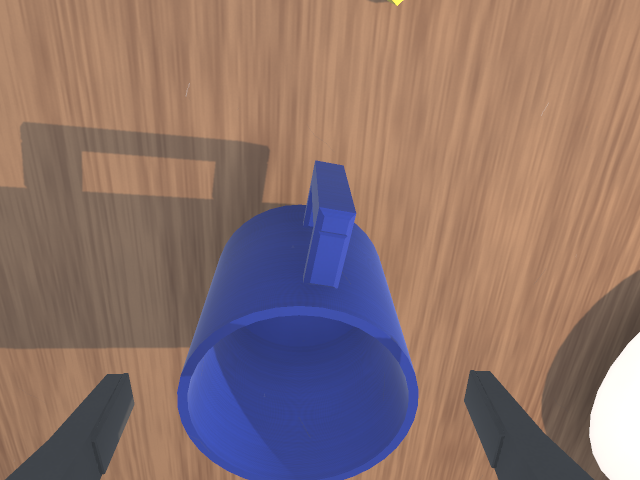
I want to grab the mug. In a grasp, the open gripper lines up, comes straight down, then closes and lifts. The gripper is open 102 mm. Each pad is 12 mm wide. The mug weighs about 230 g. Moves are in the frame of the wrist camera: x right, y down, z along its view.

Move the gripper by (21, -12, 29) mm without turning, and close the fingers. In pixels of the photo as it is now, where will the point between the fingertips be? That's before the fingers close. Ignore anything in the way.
(362, 329)

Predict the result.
A finger hits the mug on the way in.
